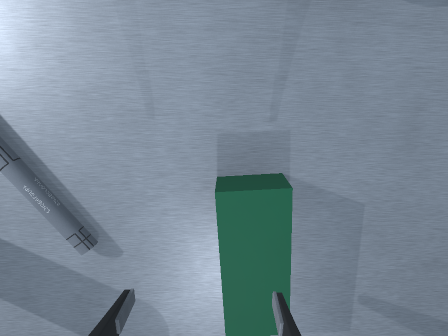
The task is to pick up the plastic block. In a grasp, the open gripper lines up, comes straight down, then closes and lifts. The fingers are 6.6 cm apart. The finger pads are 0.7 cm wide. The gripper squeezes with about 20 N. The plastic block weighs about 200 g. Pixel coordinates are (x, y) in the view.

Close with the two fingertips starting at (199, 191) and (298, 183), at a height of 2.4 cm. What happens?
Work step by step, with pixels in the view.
Way in: clear.
The fingers overlap it by 1.6 cm from their tips.
Width at the pads: 4.7 cm
Once gripped, the pads press on it head-on.
Weight: about 200 g
Center of mass: (253, 256), 5.6 cm horizontally from the middle of where it's gripped
The pads can hold that.
Answer: It's held firmly, and lifts cleanly.
